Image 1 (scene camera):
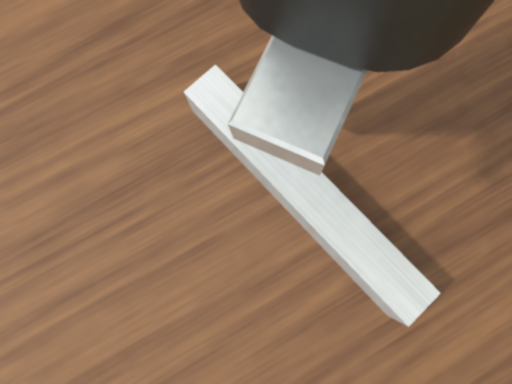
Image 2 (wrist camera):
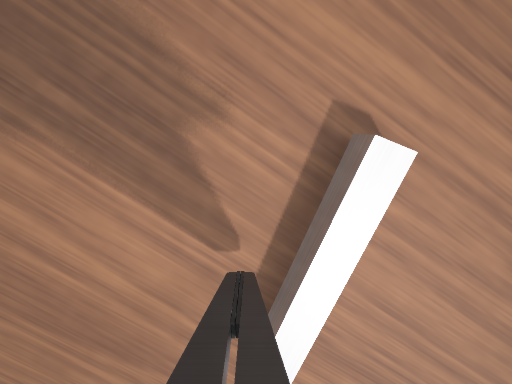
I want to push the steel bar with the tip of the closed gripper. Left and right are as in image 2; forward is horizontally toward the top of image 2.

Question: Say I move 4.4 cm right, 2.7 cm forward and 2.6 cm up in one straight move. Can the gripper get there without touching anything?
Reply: Yes

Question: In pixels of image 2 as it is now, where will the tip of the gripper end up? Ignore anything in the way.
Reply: [344, 256]

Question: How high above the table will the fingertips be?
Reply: 4.2 cm

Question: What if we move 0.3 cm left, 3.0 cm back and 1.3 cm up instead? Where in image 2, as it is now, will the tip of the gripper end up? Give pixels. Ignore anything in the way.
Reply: [233, 343]
